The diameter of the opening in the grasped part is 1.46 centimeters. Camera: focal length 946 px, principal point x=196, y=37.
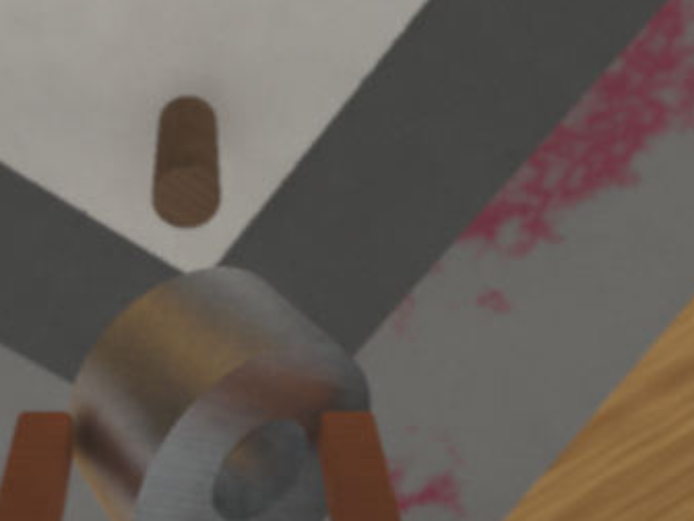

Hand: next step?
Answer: Swing the grasped part's back end 31.5 degrees left, pivoting on its leading end. Move the grasped part 1.6 mm farther from the camera. Then push it straight on.
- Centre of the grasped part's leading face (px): x=182, y=381
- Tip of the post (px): x=186, y=198
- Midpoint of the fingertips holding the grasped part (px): x=196, y=433
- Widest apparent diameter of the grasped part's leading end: 264 px
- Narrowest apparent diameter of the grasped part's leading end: 172 px
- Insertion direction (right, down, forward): [0.00, -0.31, 0.95]
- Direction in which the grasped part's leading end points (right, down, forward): [-0.52, -0.30, 0.80]
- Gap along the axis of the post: 57.3 mm
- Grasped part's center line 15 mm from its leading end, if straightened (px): x=181, y=460
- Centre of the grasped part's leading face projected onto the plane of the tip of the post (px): x=186, y=190
